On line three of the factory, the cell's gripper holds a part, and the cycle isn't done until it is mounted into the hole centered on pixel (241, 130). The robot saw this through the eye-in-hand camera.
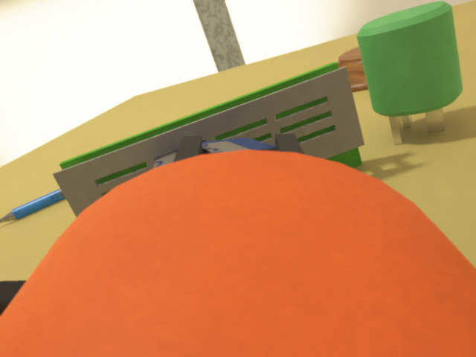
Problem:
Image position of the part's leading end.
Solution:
[219, 142]

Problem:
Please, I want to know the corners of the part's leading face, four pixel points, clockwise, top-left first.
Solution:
[191, 143], [245, 137], [245, 142], [192, 148]

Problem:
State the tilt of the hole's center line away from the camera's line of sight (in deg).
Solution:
15

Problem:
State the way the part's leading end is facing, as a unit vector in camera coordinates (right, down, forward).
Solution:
[-0.37, -0.20, 0.91]

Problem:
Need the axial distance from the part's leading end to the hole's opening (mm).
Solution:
11.1

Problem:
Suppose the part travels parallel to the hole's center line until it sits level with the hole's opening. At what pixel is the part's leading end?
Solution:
[217, 135]

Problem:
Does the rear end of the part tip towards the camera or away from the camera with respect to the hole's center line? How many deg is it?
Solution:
2° towards

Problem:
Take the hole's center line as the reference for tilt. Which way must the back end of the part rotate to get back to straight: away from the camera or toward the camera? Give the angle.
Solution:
Away from the camera, 2°

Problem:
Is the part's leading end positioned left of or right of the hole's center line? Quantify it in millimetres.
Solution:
10.8 mm left

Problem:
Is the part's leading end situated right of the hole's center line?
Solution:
no

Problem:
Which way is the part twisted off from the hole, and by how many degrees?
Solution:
Clockwise, 18°

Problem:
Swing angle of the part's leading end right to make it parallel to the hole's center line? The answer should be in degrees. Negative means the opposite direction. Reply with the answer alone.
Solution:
17

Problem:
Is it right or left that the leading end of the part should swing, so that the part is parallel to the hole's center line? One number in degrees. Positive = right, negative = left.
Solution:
17
